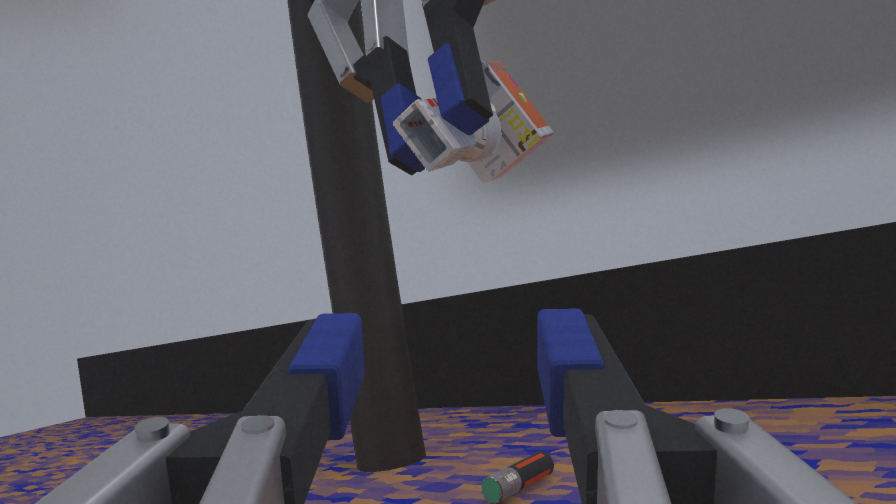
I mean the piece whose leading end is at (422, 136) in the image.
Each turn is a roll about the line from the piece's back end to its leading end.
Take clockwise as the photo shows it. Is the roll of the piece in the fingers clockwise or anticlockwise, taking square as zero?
anticlockwise
